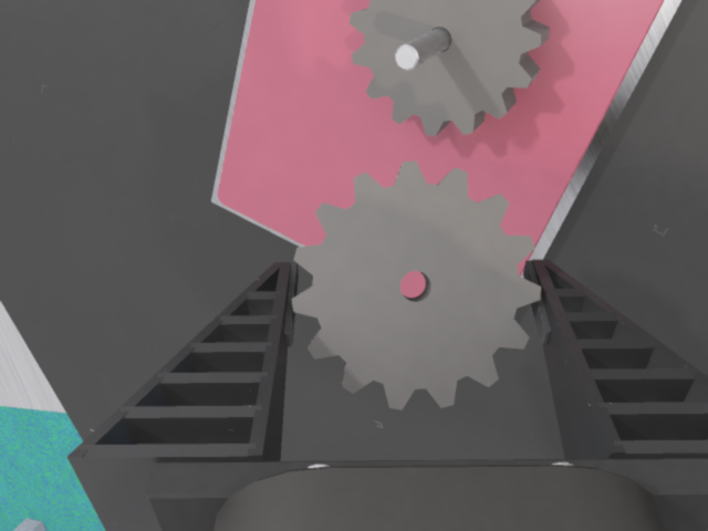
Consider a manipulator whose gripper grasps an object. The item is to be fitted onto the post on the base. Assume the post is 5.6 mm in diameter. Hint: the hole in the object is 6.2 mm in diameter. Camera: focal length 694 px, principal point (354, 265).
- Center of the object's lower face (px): (411, 283)
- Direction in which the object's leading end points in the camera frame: [0.01, -0.03, 1.00]
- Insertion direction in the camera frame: [0.40, -0.43, 0.81]
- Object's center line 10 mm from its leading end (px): (414, 285)
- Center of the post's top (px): (405, 58)
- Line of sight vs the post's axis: 22 deg

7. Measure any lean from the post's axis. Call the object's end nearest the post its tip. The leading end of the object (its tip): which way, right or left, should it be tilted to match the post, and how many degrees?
Right, 20°

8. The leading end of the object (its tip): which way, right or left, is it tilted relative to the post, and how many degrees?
Left, 20°
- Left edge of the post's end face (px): (395, 57)

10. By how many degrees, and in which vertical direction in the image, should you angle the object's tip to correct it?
26° up
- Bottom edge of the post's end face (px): (405, 69)
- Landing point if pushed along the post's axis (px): (442, 240)

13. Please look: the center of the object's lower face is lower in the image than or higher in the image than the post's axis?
Lower
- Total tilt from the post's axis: 34 deg
